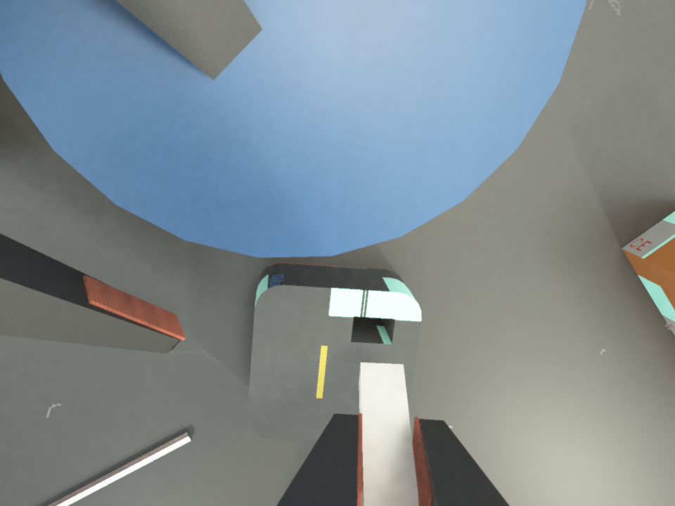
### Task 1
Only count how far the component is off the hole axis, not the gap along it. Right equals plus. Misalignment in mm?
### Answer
-2.0 mm
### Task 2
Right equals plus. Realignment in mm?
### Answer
2.0 mm
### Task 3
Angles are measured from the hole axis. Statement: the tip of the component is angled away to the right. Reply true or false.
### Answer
true
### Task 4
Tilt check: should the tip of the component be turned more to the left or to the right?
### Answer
left
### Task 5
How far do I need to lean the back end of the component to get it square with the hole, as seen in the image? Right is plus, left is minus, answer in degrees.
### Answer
11°
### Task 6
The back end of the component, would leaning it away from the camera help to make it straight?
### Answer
No
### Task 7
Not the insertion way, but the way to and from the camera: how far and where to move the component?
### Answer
1.1 mm closer to the camera
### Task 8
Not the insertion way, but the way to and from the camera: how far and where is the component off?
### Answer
1.1 mm too far from the camera
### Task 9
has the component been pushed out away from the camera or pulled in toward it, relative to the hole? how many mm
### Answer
pushed out away from the camera, 1.1 mm
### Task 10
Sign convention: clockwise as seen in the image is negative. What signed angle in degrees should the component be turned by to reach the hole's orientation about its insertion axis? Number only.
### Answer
-4
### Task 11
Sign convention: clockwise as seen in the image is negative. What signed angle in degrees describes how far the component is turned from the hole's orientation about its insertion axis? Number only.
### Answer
4
